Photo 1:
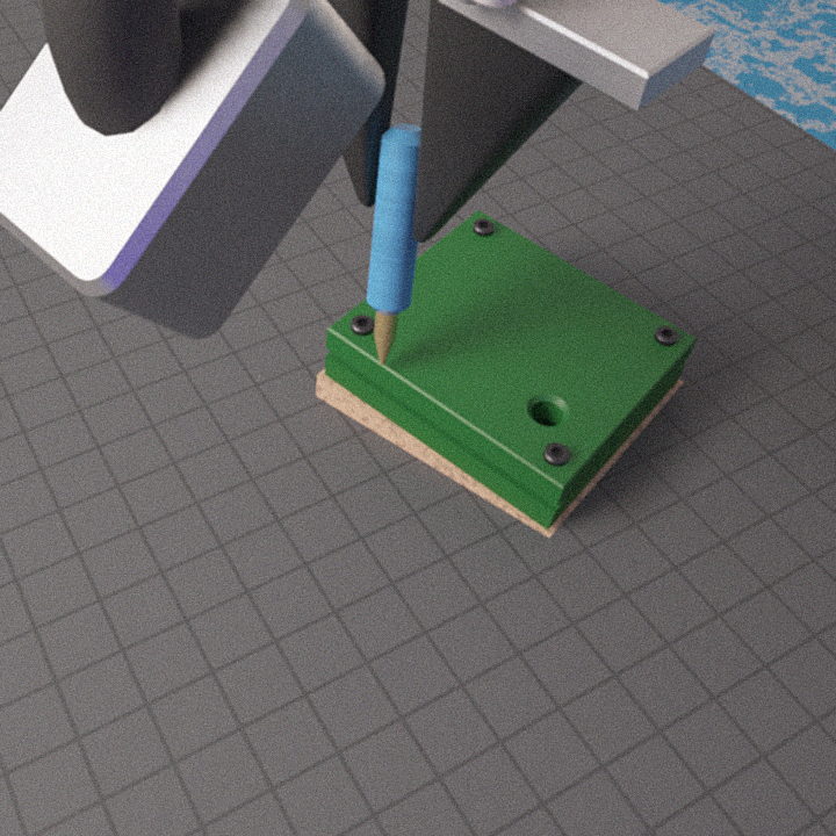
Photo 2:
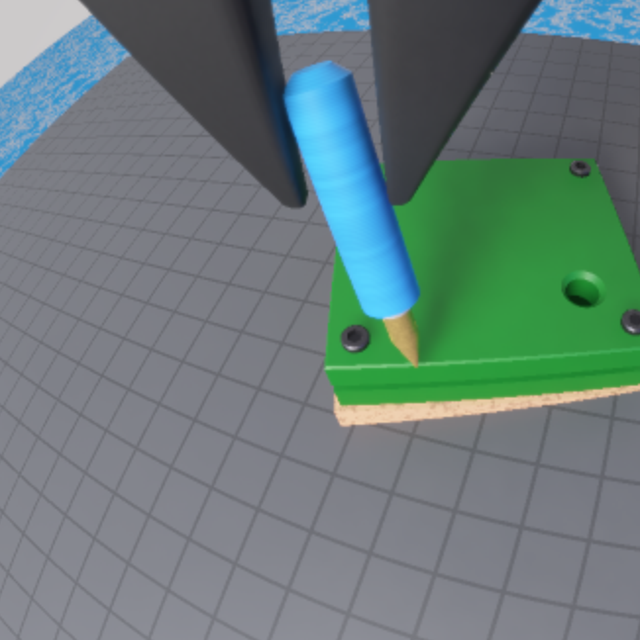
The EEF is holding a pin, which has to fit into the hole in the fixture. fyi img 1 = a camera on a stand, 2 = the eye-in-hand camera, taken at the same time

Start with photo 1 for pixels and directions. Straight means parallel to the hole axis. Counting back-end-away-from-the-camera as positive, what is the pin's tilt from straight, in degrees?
20 degrees
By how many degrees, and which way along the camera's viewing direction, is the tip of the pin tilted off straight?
20° toward the camera
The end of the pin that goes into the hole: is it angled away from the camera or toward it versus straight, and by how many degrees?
Toward the camera, 20°
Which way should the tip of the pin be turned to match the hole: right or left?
Left
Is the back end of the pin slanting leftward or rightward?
It slants leftward.
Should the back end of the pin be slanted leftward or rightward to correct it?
It should be slanted rightward.
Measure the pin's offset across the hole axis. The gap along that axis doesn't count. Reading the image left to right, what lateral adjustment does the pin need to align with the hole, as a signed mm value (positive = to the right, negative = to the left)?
+36 mm
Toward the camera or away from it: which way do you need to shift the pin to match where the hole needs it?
Toward
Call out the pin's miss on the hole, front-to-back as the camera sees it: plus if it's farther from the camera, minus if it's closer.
+2 mm
